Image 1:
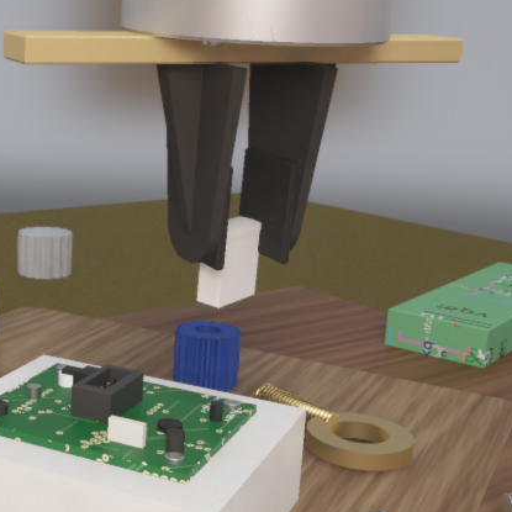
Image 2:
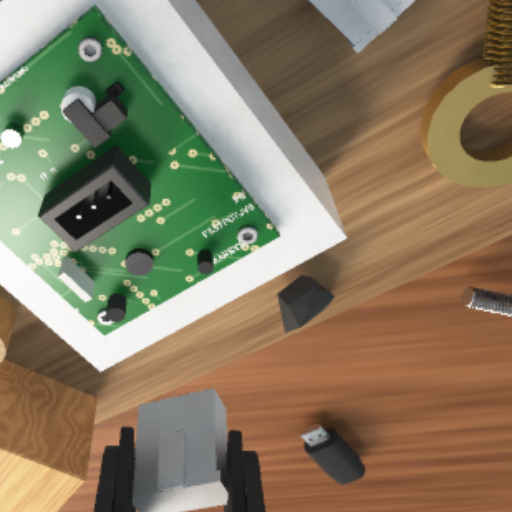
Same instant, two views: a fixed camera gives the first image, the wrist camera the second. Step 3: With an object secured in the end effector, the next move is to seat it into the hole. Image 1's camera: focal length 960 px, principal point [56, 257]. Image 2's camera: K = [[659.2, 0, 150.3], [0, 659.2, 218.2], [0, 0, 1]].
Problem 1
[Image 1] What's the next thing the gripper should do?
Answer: Swing the object's tail end 4° farther from the camera, pivoting on its leading end. Twist it 15° counterclockwise, as seen from its tail end. Shift the object 30 mm left and 13 mm farther from the camera. Then push it straight in.

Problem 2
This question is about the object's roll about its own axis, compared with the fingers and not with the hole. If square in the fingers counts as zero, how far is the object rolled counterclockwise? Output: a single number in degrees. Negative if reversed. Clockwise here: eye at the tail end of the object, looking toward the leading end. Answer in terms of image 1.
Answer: 23
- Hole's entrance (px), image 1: [108, 377]
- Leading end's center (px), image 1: [225, 298]
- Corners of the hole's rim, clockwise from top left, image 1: [84, 383], [109, 367], [132, 372], [107, 388]
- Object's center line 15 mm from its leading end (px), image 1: [231, 241]
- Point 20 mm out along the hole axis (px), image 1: [111, 308]
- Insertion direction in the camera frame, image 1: [-0.02, 0.97, 0.22]
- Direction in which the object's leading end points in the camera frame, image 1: [-0.04, 0.95, 0.30]
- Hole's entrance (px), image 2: [93, 211]
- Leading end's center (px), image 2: [182, 405]
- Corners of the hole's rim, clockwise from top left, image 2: [53, 219], [111, 180], [133, 203], [75, 240]
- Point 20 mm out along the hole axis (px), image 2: [81, 270]
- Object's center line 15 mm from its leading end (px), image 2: [181, 476]
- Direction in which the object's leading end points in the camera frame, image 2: [0.05, -0.62, 0.79]
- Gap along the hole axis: 28 mm
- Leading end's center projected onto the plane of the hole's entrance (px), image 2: [181, 308]
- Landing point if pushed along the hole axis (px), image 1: [218, 402]

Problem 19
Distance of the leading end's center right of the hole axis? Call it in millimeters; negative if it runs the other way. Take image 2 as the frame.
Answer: 21
